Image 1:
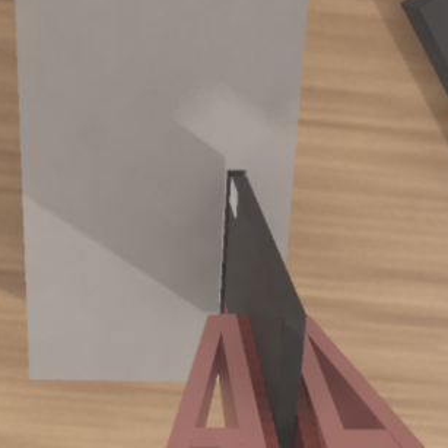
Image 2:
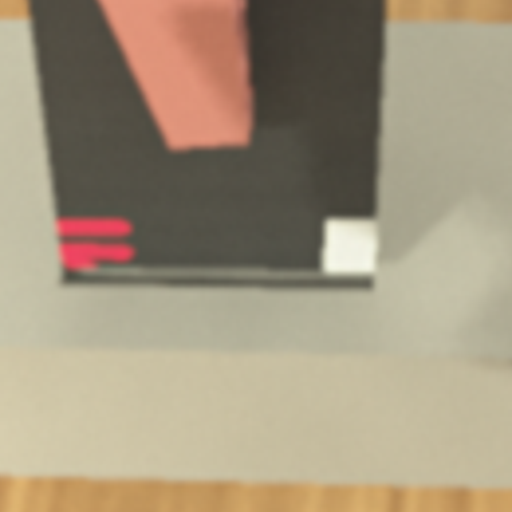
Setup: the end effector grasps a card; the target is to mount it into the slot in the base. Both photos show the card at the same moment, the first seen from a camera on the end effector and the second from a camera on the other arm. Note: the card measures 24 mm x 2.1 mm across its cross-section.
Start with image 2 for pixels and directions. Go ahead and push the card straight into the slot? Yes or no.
Yes. It's lined up and straight, so guide it straight in.

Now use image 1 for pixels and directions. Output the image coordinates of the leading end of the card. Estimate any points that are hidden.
[234, 255]

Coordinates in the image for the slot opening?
[231, 250]

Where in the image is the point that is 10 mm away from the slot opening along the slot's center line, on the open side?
[242, 289]

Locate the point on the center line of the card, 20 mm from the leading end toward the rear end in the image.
[260, 347]

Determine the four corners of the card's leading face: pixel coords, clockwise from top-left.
[231, 175], [246, 175], [236, 330], [222, 330]

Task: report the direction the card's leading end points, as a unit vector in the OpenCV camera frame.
[0.00, -0.27, 0.96]

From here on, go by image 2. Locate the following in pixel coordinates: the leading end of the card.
[217, 261]

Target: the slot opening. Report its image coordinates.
[217, 273]

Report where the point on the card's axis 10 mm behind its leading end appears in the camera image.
[213, 168]

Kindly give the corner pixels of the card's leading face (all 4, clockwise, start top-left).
[64, 249], [374, 253], [373, 274], [62, 269]

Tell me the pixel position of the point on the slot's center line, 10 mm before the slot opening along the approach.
[214, 182]

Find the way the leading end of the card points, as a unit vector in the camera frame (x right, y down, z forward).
[0.05, 0.60, 0.80]

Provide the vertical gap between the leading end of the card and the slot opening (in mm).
2

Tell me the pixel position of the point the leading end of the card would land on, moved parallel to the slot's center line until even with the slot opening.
[218, 275]

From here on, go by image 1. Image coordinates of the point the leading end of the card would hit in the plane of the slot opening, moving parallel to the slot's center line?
[232, 250]
